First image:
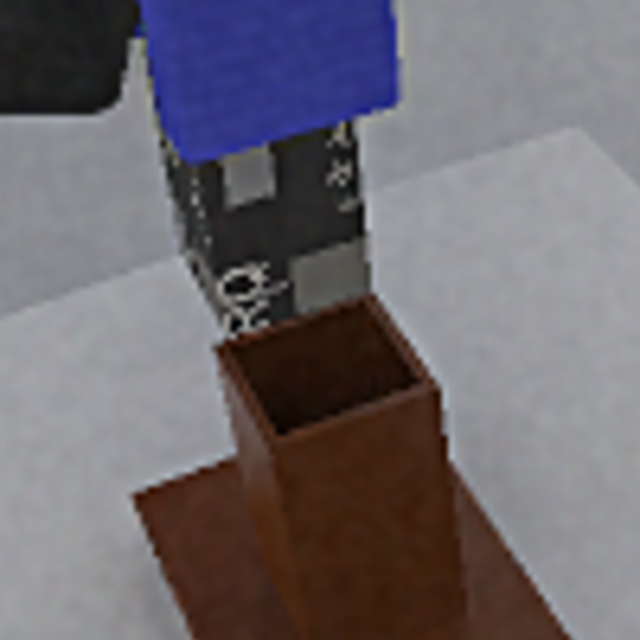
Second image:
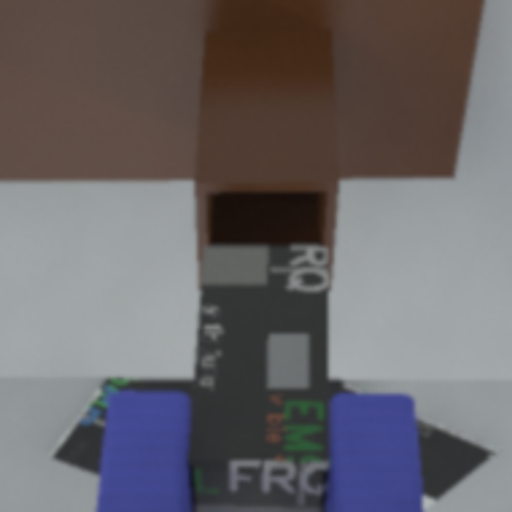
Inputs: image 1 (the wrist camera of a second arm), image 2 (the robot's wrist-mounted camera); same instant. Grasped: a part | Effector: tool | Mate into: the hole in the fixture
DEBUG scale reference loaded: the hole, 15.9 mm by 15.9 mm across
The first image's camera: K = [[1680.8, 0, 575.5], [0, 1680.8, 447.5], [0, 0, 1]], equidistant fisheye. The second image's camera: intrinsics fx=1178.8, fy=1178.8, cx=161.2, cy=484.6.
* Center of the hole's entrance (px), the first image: (322,365)
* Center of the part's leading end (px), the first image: (275,277)
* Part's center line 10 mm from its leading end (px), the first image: (263,195)
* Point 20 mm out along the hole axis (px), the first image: (295,210)
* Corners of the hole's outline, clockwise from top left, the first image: (228,348), (364,300), (422,384), (277,436)
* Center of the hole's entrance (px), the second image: (265,239)
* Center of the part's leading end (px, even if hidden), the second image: (264,287)
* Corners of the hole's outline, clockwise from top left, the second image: (205,192), (327,191), (321,282), (208,282)
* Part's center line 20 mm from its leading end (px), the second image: (260,408)
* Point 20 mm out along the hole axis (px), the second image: (264,344)
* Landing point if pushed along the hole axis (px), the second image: (265,220)
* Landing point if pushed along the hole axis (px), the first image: (294,376)

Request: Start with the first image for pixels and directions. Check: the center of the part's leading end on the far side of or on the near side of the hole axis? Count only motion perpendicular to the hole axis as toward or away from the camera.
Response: Near side

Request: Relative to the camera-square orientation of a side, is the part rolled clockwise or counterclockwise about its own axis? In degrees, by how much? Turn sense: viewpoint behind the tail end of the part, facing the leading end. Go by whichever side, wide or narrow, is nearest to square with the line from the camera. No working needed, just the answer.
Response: 14 degrees counterclockwise

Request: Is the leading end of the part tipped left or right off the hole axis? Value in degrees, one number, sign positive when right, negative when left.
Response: -2

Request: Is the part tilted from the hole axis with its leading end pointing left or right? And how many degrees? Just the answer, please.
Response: 2 degrees left

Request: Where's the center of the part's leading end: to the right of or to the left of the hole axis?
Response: Left

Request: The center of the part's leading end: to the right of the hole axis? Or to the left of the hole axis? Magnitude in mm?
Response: 3.1 mm left
